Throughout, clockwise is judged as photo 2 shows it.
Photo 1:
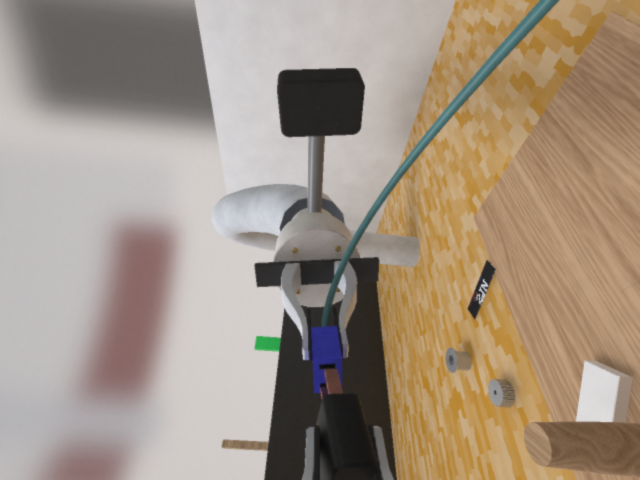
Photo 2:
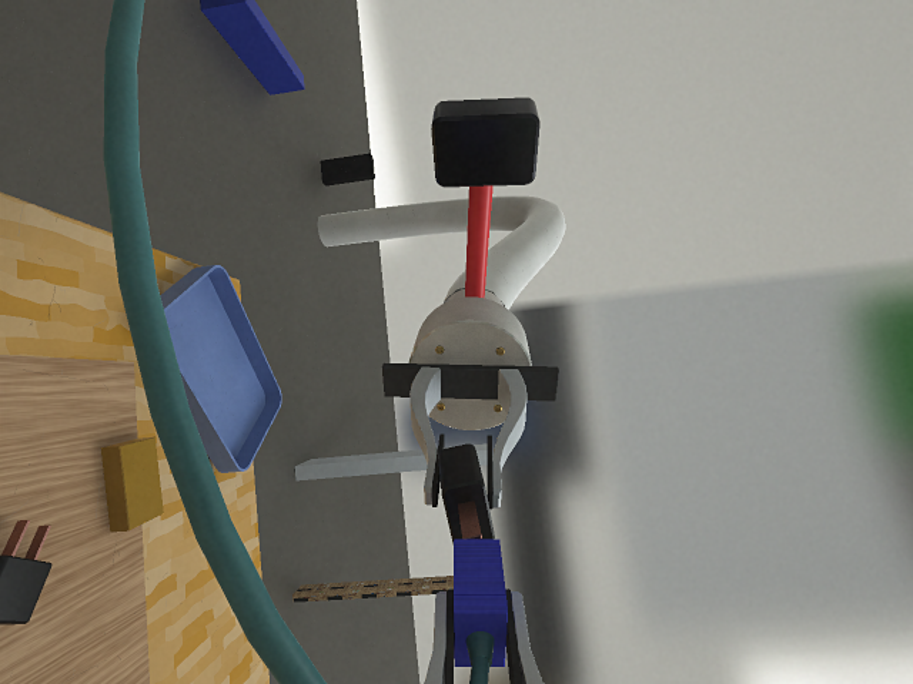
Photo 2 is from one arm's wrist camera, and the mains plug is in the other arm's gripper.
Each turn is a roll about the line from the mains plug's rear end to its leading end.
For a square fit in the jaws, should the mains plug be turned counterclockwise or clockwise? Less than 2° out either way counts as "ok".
clockwise
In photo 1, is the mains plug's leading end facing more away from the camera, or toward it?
away
